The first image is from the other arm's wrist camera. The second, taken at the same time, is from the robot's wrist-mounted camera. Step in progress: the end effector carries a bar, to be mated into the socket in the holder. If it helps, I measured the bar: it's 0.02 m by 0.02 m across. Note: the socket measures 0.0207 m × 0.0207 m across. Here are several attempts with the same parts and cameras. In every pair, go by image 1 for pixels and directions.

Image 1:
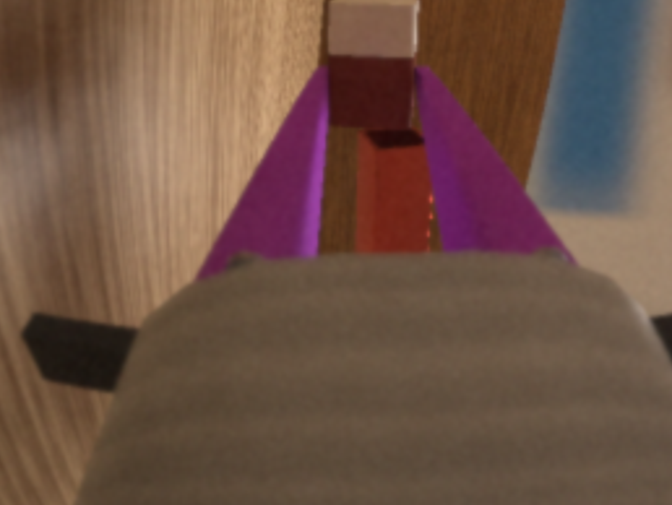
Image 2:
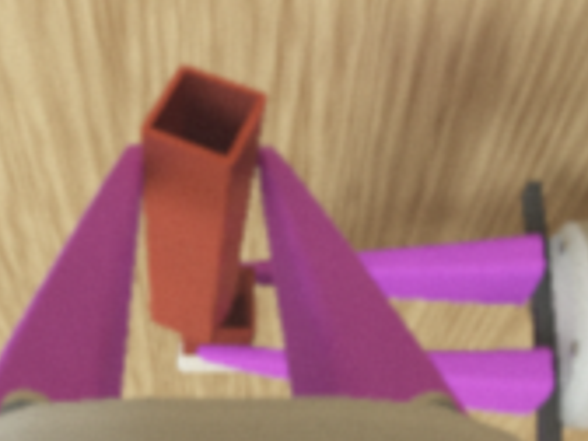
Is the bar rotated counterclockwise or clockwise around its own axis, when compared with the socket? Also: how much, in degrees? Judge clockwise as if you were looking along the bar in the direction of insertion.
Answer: clockwise, 24°

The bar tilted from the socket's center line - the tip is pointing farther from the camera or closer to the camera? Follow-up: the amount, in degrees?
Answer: 0°

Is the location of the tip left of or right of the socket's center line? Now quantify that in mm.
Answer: right, 7 mm

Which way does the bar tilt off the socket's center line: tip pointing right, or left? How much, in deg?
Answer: 0°

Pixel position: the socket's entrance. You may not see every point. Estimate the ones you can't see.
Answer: [372, 115]

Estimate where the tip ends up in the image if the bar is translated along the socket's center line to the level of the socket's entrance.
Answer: [397, 109]

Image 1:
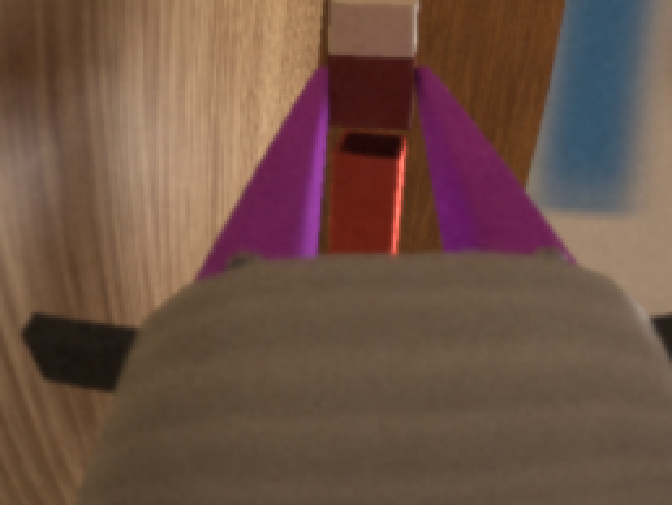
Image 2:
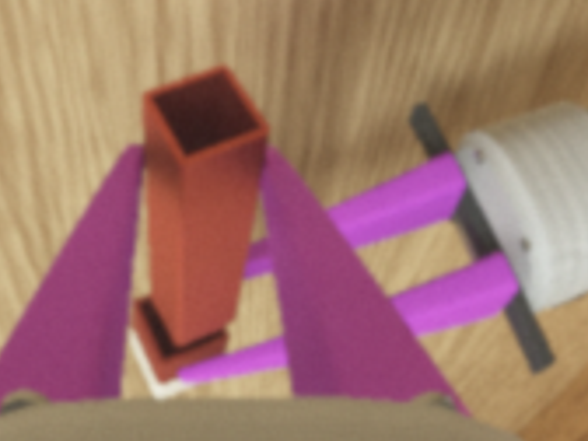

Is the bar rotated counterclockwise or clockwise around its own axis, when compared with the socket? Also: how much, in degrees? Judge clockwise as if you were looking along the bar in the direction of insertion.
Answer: counterclockwise, 2°

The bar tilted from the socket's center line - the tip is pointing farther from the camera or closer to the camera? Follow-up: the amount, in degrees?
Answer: closer, 2°

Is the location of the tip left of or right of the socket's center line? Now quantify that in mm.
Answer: 0 mm

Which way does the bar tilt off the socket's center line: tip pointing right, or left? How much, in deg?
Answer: right, 2°

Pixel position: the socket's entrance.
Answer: [372, 115]

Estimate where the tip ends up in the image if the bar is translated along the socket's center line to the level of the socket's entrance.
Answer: [371, 119]

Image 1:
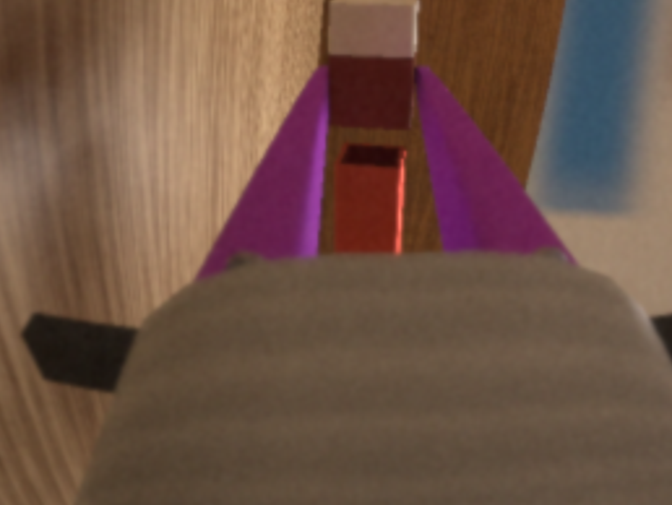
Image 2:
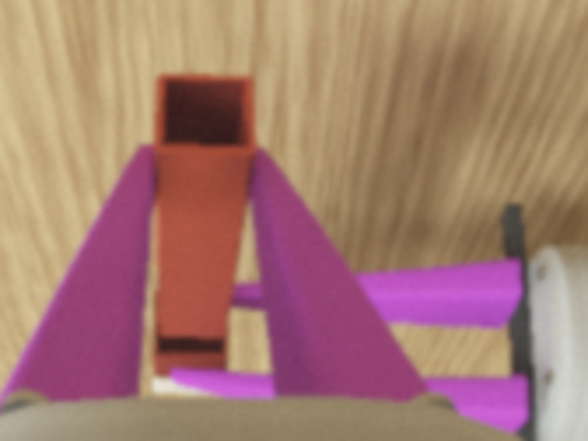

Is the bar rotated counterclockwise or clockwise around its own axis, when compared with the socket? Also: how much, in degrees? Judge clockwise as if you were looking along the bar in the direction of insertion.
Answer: 0°

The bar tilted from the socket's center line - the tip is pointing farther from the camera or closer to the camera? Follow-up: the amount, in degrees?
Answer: 0°

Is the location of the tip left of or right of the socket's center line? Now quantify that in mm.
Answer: 0 mm

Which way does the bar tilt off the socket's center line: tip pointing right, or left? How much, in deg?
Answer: 0°

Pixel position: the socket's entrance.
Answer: [372, 115]

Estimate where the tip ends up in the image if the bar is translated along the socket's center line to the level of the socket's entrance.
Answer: [372, 116]

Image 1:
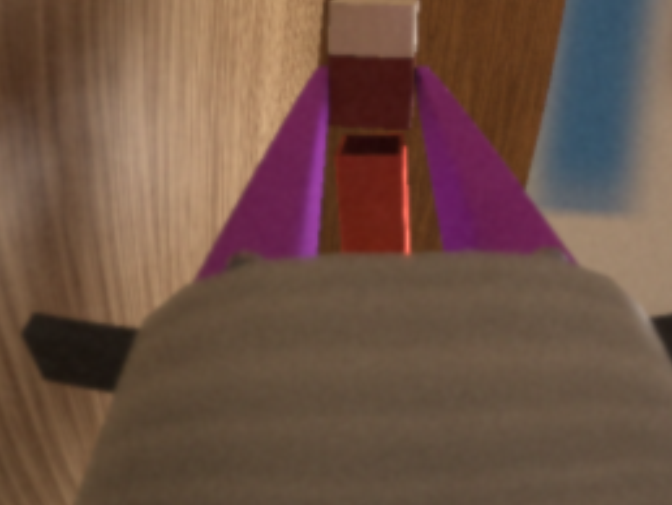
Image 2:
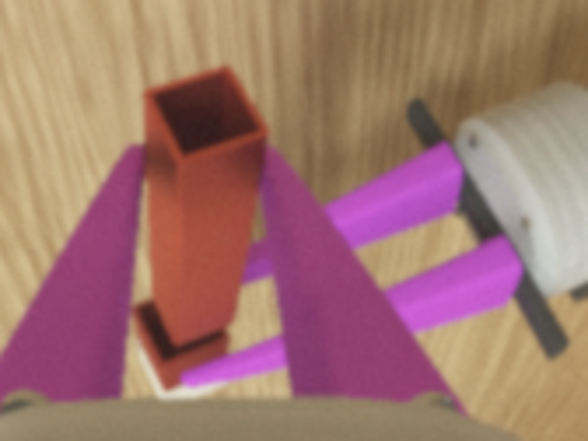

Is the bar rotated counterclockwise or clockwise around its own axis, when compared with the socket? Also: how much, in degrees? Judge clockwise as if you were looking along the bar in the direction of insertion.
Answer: clockwise, 2°

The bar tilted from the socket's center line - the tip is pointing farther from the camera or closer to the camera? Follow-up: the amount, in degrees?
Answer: farther, 1°

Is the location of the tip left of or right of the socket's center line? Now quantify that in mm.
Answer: 0 mm

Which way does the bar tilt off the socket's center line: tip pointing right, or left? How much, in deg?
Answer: left, 4°

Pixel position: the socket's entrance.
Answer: [372, 115]

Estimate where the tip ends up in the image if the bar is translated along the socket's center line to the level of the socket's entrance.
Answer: [372, 120]

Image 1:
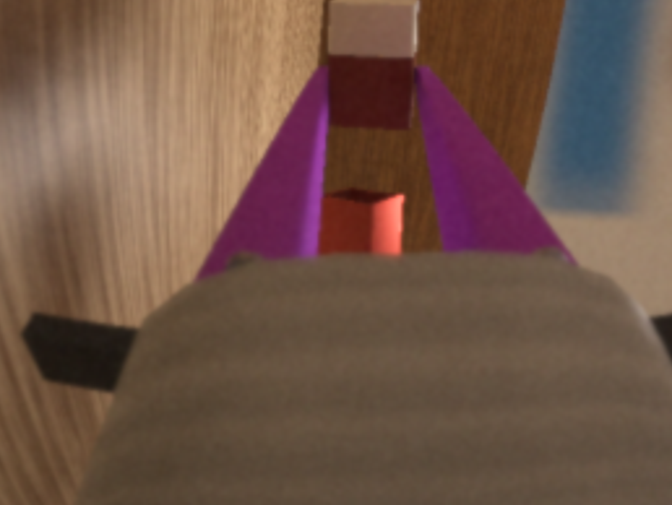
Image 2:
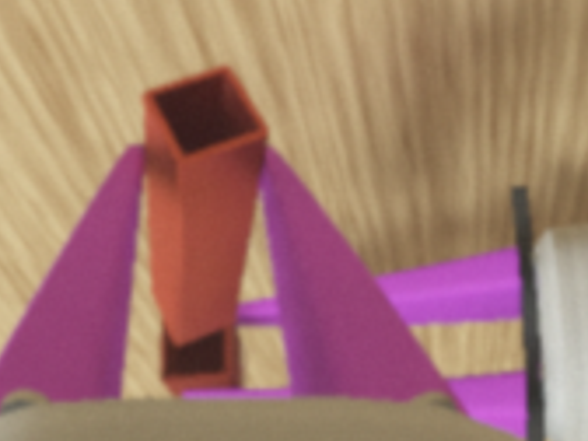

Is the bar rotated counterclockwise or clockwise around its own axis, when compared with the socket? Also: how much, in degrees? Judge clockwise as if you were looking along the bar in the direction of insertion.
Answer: counterclockwise, 25°

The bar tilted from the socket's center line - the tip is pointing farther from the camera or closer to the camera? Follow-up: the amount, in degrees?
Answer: farther, 15°

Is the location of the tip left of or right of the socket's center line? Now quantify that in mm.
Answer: left, 3 mm

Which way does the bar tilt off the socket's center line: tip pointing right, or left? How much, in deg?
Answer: 0°

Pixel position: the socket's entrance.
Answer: [372, 115]

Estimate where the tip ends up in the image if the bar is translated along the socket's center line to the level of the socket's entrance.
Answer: [361, 120]
